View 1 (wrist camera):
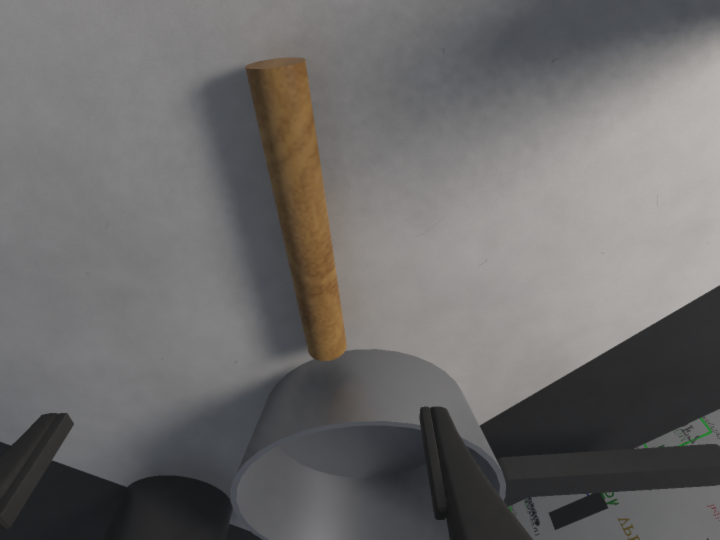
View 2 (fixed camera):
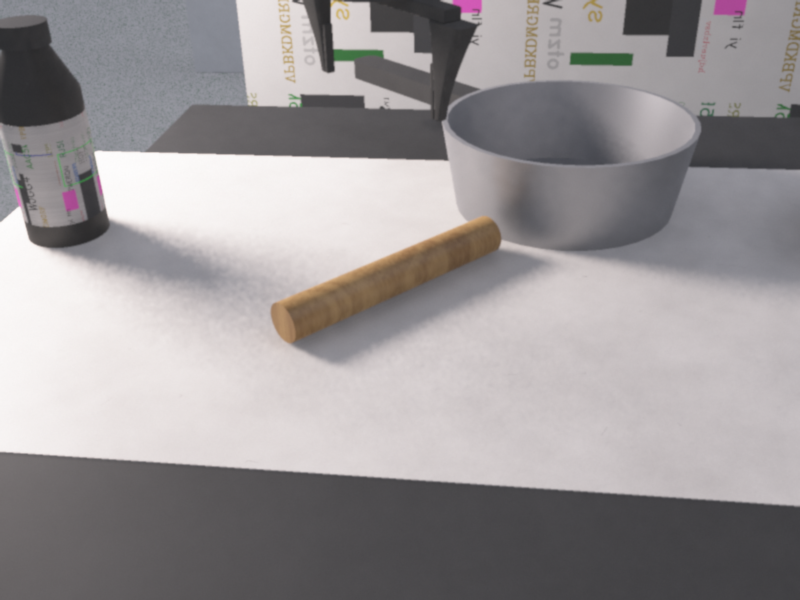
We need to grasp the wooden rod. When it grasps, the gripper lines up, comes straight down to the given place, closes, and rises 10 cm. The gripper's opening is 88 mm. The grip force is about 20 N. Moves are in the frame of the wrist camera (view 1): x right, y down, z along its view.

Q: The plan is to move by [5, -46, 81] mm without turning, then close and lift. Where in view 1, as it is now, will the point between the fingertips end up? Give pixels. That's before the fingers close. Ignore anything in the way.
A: [306, 249]

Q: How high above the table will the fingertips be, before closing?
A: 25 mm

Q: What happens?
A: The fingers miss it, and close on air.
